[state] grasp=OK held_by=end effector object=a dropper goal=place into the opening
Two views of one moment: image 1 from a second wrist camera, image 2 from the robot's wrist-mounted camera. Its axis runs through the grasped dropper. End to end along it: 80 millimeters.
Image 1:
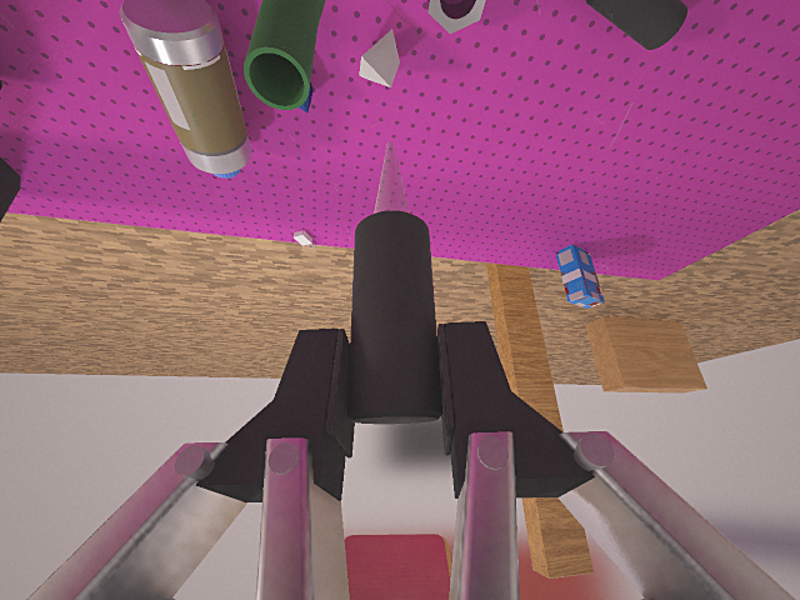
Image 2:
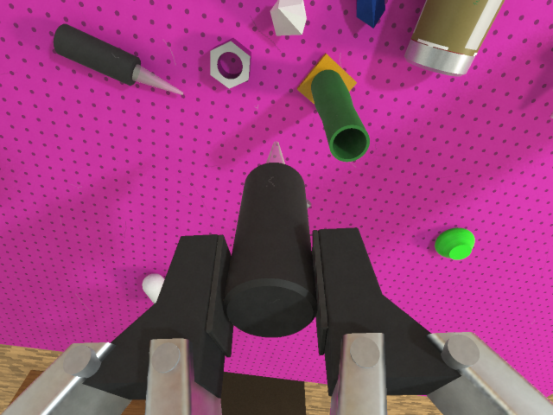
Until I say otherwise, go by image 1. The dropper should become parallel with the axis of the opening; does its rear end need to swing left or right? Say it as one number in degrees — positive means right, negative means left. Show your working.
Leading end at [390, 144]
50 mm back along its center line: [393, 289]
If it were straight, that would be at [393, 289]
The difference has a component of 0.0 px left
At about 3.98 px/mm, that's 0.0 / 3.98 = 0.0 mm
Its rear end leans asin(0.0 / 50) = 0° that way
Answer: 0

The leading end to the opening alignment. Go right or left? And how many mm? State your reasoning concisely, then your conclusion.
Leading end at [390, 144], opening at [277, 81]
Gap along the axis ≈ 17.9 mm
Pushed straight in, it lands at [390, 106]
Its miss has a component of 115.4 px right
Scale that way ≈ 3.26 px/mm
Offset = 115.4 / 3.26 = 35.4 mm
Answer: 35.4 mm left

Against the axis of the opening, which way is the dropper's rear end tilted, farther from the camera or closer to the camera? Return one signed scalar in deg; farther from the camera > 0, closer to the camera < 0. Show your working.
If it were straight, the dropper would be seen about 40° from end-on
It's seen about 40° from end-on
Its rear end leans 40 - 40 = 0°
Answer: 0

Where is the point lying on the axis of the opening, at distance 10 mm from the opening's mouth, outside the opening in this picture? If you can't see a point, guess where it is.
[272, 102]

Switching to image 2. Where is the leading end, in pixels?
[276, 143]

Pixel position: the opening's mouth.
[349, 144]

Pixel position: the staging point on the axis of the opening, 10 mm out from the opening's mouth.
[353, 154]

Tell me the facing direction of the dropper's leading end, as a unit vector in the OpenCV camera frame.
[0.02, -0.60, 0.80]

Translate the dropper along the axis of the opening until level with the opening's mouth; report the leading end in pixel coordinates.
[276, 126]

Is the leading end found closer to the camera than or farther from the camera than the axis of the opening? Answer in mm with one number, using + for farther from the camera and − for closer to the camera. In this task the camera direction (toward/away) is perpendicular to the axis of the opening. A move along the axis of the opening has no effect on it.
-16.6

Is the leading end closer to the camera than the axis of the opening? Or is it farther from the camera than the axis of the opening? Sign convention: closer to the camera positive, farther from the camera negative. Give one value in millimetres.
+16.6
